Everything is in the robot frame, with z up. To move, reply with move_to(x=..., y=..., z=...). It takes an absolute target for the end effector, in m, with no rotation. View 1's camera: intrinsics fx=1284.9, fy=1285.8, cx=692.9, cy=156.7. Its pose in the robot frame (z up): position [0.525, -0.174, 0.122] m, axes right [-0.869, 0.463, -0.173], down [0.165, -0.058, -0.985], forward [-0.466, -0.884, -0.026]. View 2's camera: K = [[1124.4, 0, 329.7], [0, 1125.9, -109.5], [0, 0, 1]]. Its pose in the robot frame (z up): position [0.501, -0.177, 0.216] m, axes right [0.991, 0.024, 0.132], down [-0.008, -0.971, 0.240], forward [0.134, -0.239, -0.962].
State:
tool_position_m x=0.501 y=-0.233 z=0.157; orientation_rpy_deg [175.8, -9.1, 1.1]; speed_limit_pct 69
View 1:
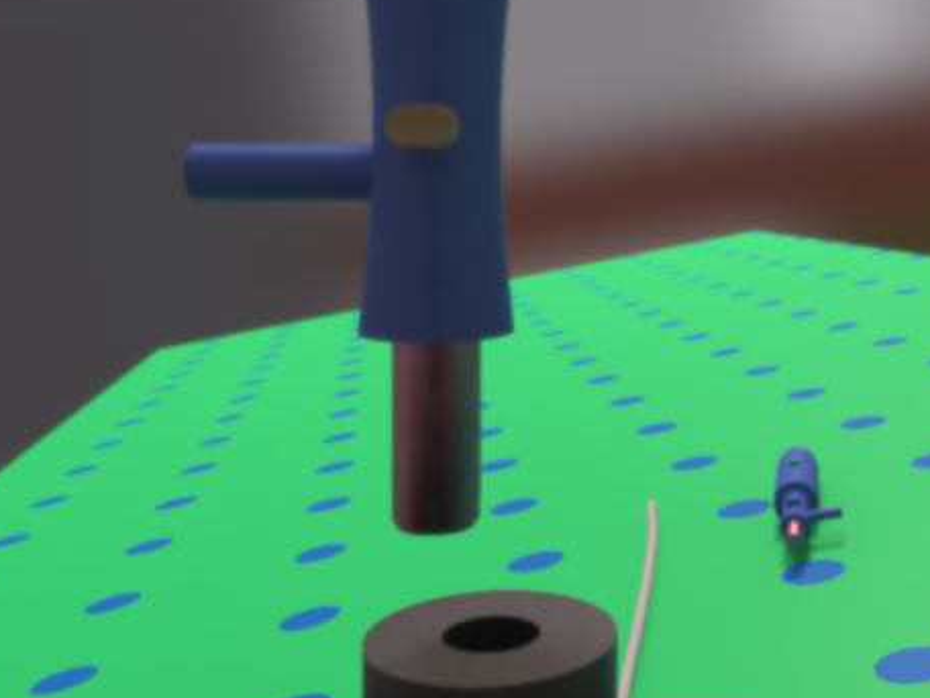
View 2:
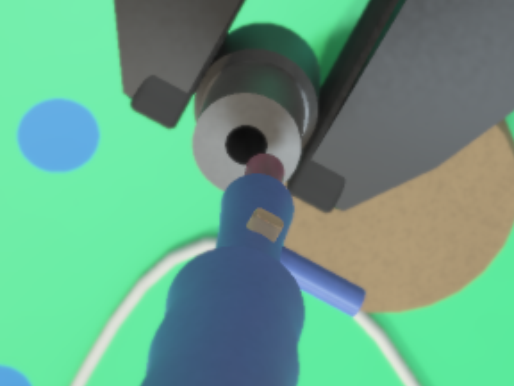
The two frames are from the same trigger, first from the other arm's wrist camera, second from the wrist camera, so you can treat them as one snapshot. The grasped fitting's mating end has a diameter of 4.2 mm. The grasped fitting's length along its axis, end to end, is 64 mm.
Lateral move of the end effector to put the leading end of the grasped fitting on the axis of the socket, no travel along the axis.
move_to(x=0.498, y=-0.233, z=0.157)

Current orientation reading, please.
[175.8, -9.1, 1.1]
